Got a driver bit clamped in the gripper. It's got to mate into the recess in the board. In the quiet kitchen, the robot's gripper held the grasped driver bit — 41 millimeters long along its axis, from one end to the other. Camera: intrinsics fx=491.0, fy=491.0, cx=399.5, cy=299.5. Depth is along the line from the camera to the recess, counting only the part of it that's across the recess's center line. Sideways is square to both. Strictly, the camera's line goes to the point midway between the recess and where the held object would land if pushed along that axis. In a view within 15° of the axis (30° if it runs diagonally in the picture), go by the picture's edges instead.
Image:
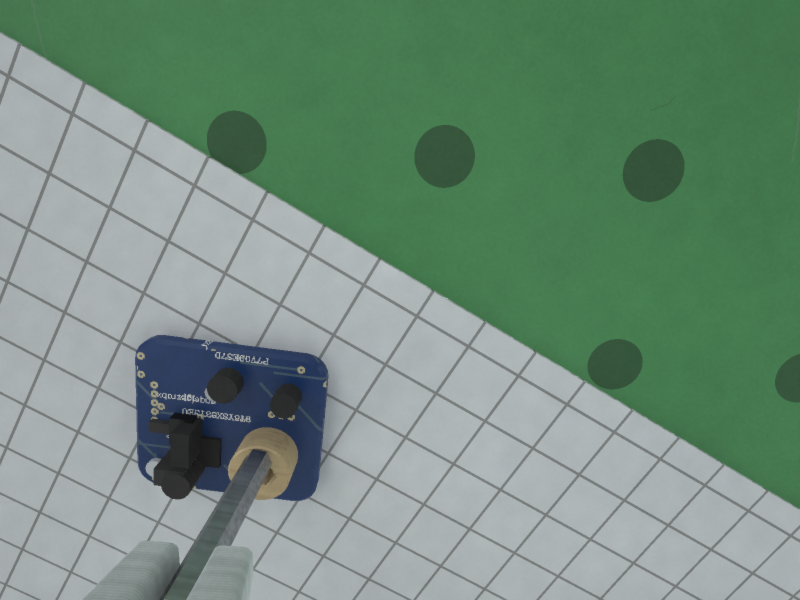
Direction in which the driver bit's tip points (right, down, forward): [0.03, -0.25, 0.97]
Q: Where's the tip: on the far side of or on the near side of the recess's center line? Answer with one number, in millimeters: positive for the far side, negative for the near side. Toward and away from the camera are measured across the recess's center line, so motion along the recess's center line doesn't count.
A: -4.0
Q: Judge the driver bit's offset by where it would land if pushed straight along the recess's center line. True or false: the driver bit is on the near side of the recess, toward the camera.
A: True
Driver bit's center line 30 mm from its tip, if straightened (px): [204, 564]
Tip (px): [259, 459]
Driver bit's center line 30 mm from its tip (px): [203, 560]
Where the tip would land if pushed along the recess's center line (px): [259, 458]
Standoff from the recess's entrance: 0.5 mm
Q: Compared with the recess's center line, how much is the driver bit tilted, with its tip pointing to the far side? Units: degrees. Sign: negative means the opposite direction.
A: +1
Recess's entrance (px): [258, 474]
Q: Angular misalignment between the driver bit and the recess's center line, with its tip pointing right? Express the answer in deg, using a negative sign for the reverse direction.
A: +1
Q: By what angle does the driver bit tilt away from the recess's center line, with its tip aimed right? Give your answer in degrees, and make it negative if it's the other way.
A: +1
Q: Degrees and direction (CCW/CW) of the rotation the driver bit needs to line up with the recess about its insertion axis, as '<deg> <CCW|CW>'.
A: 4 CCW
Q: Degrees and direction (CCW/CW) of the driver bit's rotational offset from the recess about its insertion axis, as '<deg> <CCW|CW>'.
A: 4 CW
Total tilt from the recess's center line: 1°
